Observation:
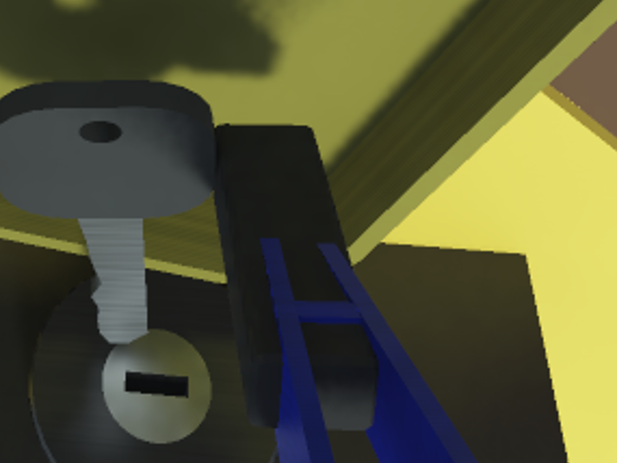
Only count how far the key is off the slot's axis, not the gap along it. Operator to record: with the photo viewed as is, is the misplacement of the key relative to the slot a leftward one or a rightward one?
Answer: Leftward
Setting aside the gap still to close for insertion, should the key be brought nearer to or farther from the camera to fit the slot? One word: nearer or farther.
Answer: nearer
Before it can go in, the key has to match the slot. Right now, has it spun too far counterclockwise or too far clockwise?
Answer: counterclockwise
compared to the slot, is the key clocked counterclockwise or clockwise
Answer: counterclockwise
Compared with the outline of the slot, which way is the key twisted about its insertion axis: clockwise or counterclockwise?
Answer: It's twisted counterclockwise.
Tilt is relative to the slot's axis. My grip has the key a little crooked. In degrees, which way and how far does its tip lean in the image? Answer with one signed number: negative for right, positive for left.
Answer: -3°
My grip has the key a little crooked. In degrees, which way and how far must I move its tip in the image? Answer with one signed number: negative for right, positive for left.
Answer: 3°
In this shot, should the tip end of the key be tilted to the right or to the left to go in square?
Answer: It should be tilted to the left.
